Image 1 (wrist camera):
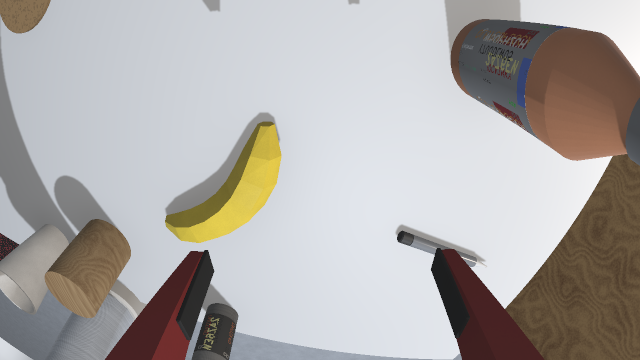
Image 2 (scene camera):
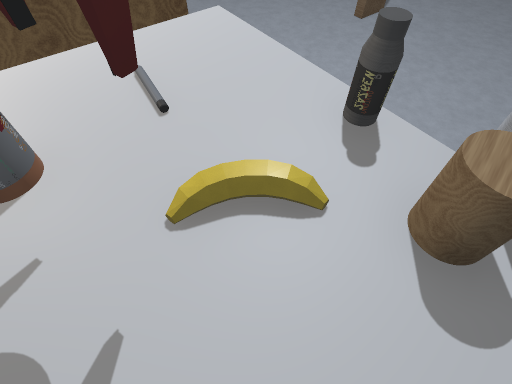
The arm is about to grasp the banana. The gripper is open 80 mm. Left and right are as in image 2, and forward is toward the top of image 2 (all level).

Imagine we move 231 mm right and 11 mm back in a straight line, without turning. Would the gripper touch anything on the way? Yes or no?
No
